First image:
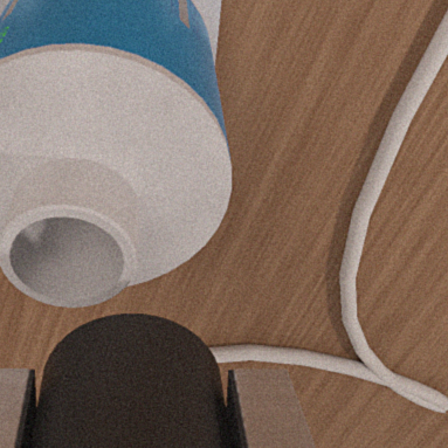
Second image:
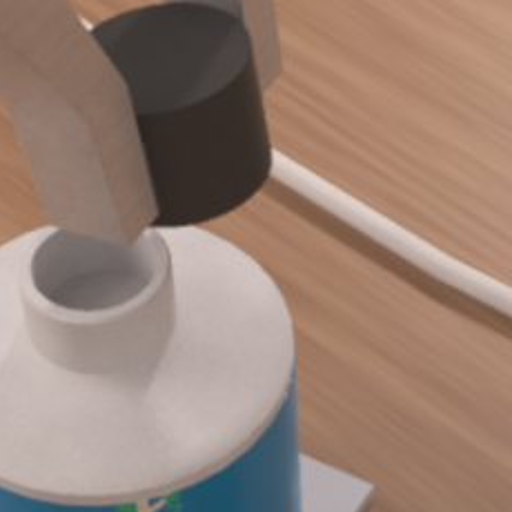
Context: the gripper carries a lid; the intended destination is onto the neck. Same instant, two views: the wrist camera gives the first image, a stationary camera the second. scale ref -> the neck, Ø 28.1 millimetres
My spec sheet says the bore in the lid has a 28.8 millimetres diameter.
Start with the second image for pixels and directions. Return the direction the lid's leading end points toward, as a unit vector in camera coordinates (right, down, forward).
[0.13, 0.70, 0.70]

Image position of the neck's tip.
[93, 264]

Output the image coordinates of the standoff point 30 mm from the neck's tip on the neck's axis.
[74, 140]

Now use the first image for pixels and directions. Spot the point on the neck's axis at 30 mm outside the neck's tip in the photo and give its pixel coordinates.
[37, 422]

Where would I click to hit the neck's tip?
[66, 260]

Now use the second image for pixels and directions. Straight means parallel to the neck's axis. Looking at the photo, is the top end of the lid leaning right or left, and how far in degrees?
Left, 5°

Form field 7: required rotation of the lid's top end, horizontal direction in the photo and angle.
Right, 5°

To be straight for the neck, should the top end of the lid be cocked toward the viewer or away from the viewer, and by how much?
Toward the viewer, 7°

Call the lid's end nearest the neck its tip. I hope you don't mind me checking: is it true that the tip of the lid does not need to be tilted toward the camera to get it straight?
Yes

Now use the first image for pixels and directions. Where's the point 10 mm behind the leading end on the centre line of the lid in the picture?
[131, 440]

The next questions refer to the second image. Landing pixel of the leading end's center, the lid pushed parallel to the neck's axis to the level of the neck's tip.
[188, 237]

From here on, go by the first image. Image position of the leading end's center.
[131, 385]

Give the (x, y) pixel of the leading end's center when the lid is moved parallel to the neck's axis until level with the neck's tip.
[135, 304]

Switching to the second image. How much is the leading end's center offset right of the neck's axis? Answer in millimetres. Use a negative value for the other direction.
17.7

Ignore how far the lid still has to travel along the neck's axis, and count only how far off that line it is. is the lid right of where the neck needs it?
yes

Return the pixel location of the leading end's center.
[181, 171]

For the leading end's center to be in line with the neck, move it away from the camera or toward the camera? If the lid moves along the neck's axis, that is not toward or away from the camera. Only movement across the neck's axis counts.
toward

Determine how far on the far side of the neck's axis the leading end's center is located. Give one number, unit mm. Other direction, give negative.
4.0

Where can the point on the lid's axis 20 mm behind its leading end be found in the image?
[160, 76]
